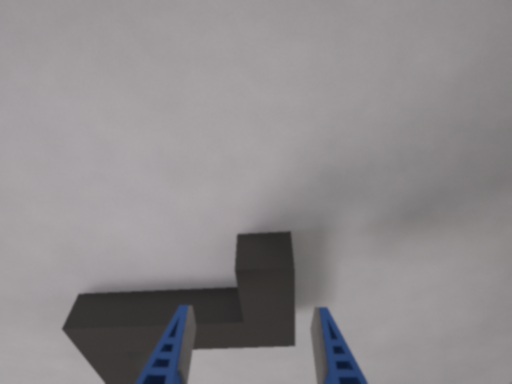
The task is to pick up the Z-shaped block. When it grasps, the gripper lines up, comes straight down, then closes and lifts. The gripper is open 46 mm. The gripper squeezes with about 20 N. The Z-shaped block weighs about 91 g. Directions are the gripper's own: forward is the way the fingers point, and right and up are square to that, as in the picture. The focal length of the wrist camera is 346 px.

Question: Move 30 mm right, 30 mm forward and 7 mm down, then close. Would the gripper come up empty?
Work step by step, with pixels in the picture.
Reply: Open fingertips: (268, 267) and (365, 268)
Their height above the table: 7 mm
Way in: a finger hits the Z-shaped block at (267, 301).
Answer: Yes.

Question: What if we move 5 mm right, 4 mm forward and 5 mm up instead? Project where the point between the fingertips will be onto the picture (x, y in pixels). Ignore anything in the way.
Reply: (267, 302)

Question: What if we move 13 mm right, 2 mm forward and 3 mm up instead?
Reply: (287, 308)
